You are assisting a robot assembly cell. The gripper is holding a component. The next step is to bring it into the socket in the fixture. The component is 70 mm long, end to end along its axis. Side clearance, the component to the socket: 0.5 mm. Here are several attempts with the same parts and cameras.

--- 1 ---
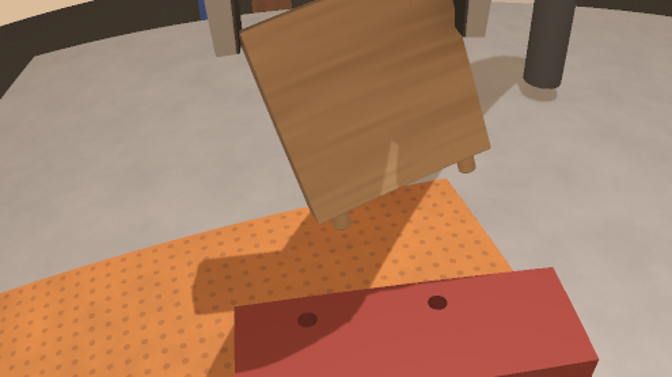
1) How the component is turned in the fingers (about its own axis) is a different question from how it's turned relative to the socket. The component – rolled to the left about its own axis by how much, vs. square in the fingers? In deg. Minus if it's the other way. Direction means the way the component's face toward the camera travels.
-11

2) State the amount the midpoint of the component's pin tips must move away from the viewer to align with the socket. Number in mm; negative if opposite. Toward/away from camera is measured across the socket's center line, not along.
-18

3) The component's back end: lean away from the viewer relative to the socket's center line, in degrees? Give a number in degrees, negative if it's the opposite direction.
11
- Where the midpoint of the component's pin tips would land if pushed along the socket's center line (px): [404, 274]

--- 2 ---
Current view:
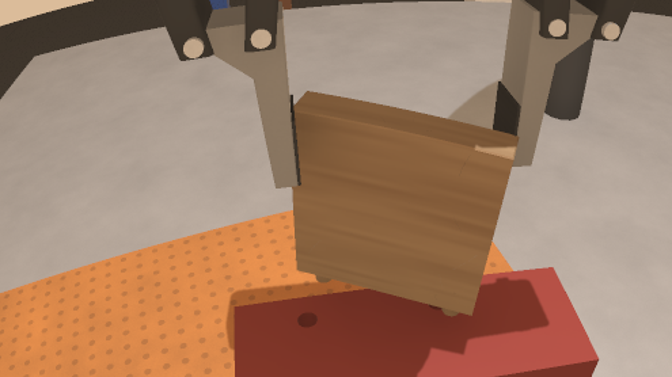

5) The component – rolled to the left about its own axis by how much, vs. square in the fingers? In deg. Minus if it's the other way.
26

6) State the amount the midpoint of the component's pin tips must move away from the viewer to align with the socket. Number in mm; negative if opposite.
-4

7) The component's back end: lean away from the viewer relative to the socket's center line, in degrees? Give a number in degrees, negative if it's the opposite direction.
-2
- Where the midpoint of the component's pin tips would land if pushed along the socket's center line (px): [386, 302]

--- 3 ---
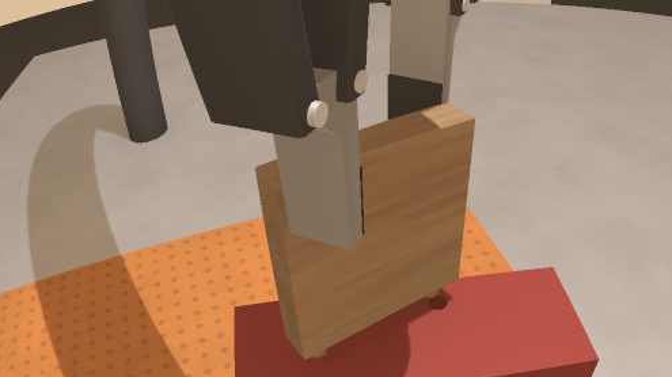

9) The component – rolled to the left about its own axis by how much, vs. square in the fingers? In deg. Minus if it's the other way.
30

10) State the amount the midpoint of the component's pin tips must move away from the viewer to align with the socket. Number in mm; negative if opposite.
7

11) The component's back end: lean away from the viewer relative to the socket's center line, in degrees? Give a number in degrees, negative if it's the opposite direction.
1
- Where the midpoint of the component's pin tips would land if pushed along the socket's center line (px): [376, 325]

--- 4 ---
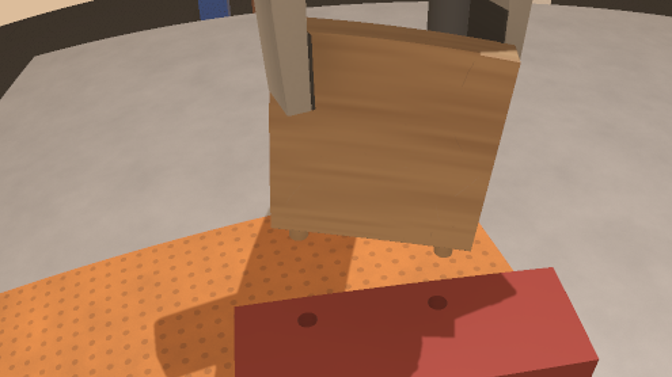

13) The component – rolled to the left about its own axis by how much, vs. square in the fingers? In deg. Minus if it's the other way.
29

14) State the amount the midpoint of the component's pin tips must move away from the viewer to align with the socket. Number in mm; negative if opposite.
-3

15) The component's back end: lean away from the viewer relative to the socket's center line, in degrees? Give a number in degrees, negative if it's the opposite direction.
1
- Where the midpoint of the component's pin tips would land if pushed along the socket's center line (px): [372, 305]

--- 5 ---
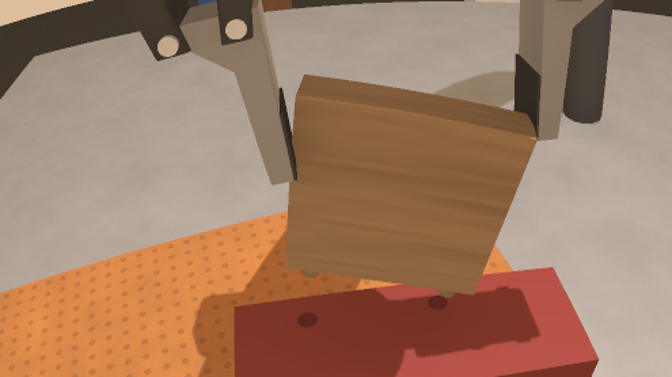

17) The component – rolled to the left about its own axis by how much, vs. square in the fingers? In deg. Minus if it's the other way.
14

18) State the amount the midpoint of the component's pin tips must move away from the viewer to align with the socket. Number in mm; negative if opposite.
-1

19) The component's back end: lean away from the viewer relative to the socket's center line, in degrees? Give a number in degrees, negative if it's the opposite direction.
-4
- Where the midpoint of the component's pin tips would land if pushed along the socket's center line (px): [379, 307]

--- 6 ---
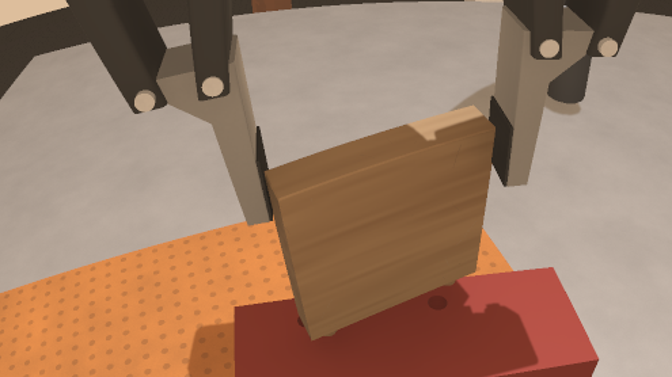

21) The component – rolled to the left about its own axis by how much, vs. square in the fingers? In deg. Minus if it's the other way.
-16

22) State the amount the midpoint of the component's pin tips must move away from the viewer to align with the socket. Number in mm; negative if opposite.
-1

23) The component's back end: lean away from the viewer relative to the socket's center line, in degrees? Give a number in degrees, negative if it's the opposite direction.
-8
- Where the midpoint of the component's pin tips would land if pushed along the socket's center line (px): [389, 308]
